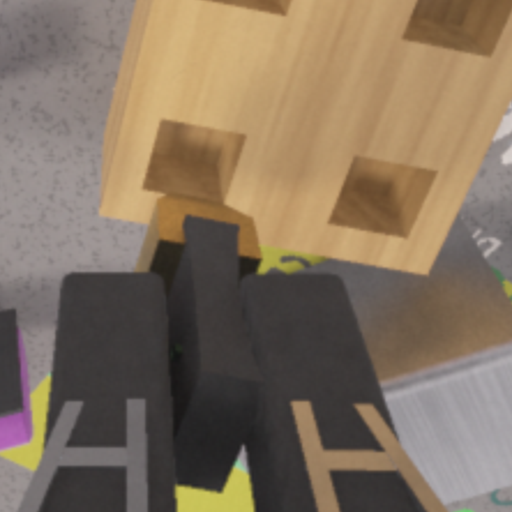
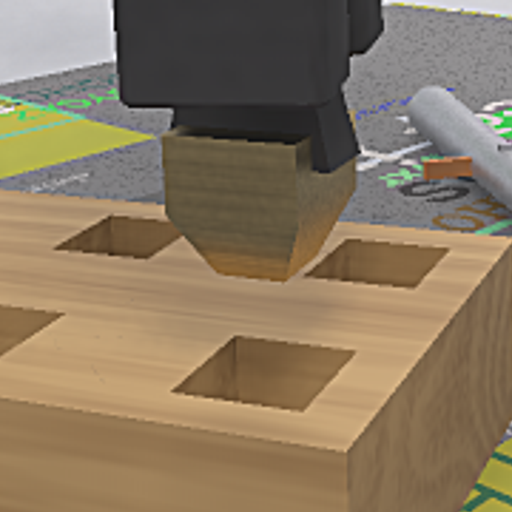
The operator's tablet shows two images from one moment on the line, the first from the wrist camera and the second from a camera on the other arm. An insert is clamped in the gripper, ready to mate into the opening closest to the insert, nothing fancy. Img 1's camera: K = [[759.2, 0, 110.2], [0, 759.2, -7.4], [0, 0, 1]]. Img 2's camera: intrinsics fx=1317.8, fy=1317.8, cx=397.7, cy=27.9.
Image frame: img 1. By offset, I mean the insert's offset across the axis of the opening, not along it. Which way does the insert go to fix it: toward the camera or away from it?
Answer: Toward the camera, 0.7 mm.
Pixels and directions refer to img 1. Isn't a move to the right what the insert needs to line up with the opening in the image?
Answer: Yes
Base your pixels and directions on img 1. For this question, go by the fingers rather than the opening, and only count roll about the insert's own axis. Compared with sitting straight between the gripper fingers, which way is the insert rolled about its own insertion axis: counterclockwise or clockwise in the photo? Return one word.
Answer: clockwise
